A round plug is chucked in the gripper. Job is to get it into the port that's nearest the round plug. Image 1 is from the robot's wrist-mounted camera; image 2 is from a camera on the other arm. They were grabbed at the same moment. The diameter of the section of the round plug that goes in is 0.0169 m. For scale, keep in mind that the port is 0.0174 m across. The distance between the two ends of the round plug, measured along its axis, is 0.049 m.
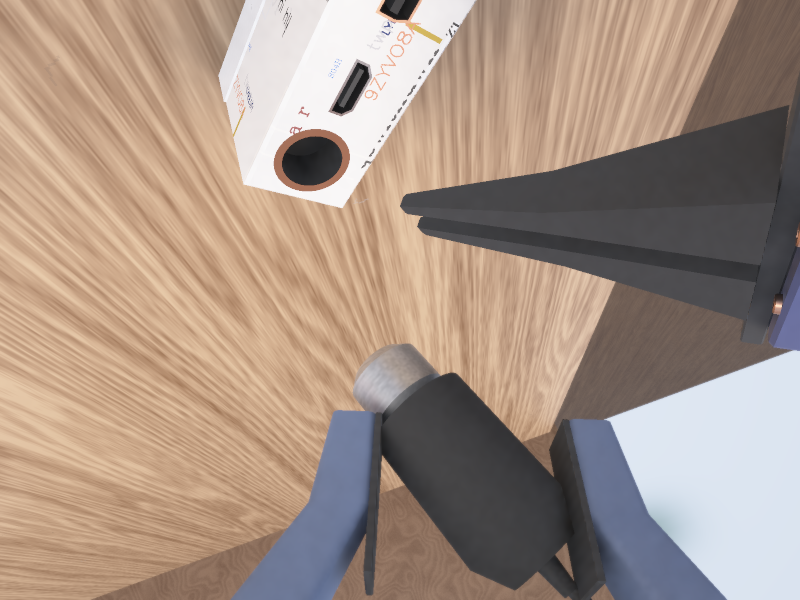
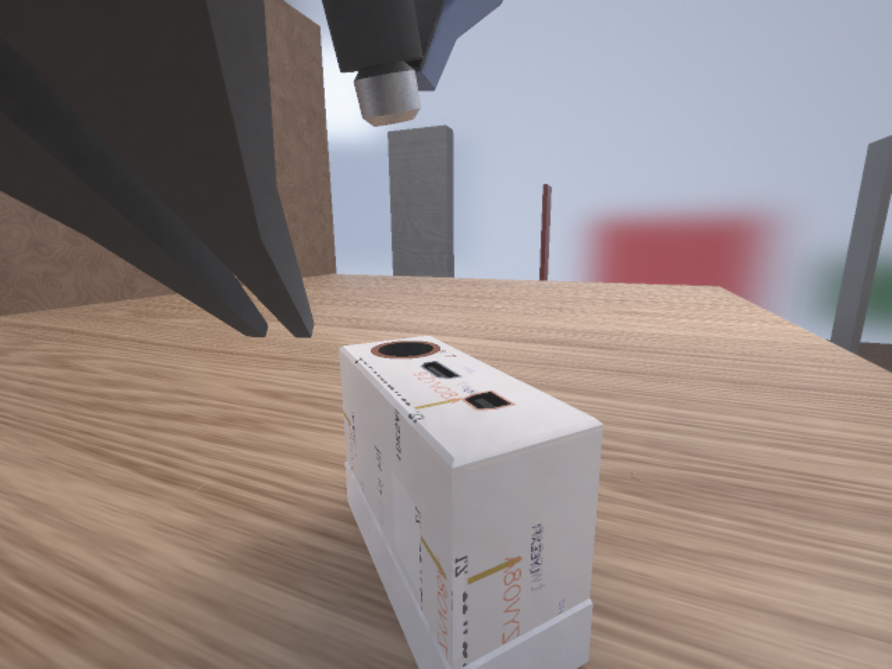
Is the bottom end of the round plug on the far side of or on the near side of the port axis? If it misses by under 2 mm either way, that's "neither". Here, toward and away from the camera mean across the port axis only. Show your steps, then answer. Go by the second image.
The second image: leading end at (394, 122), port at (405, 349)
The first image: leading end at (377, 363), port at (312, 161)
Let g be the gap along the axis, d the offset away from the second image's camera, and s the offset to the right in the second image
s ≈ -1.3 mm
In the second image it looks 64.4 mm out along the axis: 0.97 g + 0.26 d = 64.4
In the first image it looks -0.3 mm across the axis (right is positive): -0.87 d - 0.5 s = -0.3
Solving: g = 66.1 mm, d = 1.1 mm
Answer: neither
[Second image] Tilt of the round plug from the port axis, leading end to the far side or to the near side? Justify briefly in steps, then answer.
If it were straight, the round plug would be seen about 104° from end-on
It's seen about 87° from end-on
Its tail end leans 104 - 87 = 17° to the near side, so its leading end points to the far side
Answer: far side
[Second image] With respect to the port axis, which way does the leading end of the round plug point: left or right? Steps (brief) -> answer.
Leading end at (394, 122)
20 mm back along its center line: (376, 38)
If it were straight, that would be at (391, 43)
The difference has a component of 14.7 px left
At about 3.8 px/mm, that's 14.7 / 3.8 = 3.9 mm
Its tail end leans asin(3.9 / 20) = 11° that way, so its leading end points right
Answer: right
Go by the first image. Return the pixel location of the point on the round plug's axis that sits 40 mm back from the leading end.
(507, 517)
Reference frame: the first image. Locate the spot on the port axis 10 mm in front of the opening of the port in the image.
(320, 185)
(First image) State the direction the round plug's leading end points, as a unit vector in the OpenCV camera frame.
[-0.62, -0.65, 0.45]
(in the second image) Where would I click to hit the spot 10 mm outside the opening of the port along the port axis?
(404, 318)
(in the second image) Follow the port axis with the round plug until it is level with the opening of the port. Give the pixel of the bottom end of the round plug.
(401, 348)
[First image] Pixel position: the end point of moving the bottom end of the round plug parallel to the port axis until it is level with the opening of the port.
(313, 166)
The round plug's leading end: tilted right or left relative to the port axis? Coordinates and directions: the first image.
left
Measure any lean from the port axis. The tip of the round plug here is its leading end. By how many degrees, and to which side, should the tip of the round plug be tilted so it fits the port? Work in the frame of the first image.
20° to the right
